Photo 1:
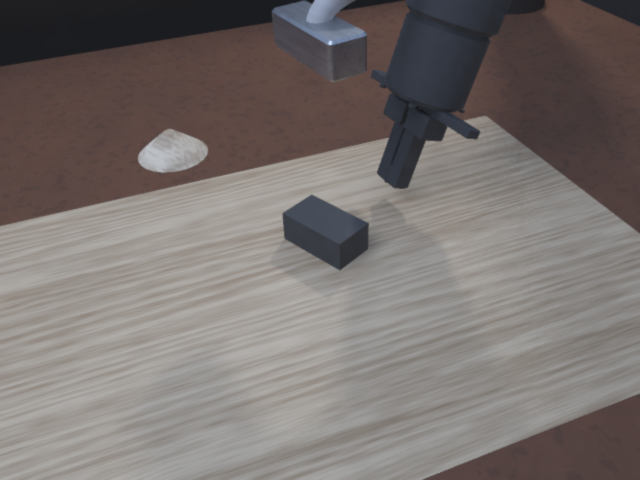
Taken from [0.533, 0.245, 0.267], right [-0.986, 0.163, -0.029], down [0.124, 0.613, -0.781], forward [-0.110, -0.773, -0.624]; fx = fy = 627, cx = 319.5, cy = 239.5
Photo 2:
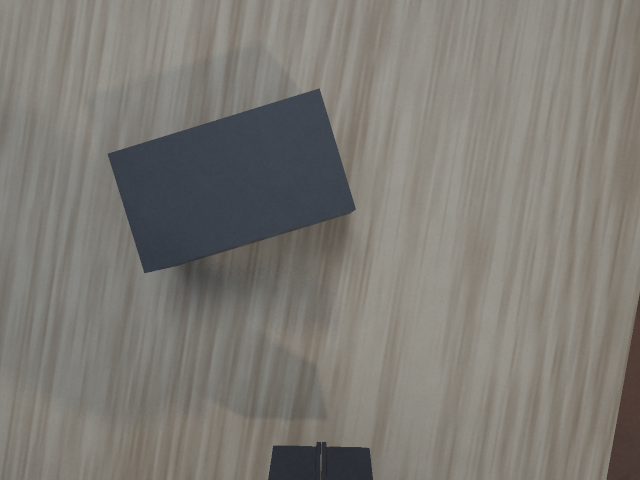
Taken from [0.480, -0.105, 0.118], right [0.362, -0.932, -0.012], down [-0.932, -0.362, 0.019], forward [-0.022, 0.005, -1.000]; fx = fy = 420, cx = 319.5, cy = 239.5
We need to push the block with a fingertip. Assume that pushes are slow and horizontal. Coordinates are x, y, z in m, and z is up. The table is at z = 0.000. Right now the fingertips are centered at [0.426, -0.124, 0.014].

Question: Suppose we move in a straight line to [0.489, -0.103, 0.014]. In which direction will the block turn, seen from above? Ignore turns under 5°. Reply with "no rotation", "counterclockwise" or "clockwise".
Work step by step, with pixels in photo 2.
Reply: The push goes from [321, 460] to [331, 193].
In photo 2, it goes mostly up.
The center of mass is at [241, 186].
The push's line passes right of the center of mass.
Pushing up, right of the center of mass, turns it counterclockwise.
Answer: counterclockwise
